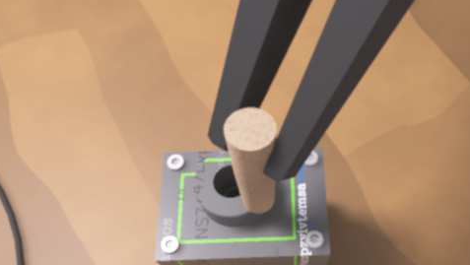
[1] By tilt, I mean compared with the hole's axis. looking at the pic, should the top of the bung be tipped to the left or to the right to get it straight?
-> left

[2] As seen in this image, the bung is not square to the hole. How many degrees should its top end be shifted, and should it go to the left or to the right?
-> 3 degrees, to the left

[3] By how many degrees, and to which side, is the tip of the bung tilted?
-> 3° to the left

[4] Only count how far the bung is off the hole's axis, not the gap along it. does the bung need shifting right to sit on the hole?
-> no

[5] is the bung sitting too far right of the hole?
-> yes

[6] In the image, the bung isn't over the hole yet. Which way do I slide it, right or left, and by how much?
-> Left, 7.4 mm

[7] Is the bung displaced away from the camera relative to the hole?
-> No

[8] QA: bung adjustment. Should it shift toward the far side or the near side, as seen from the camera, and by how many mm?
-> Far side, 11.1 mm

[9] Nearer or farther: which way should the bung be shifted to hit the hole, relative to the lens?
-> Farther

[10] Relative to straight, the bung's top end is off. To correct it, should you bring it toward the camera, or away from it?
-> toward

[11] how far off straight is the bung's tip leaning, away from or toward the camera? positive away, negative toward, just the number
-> -3°
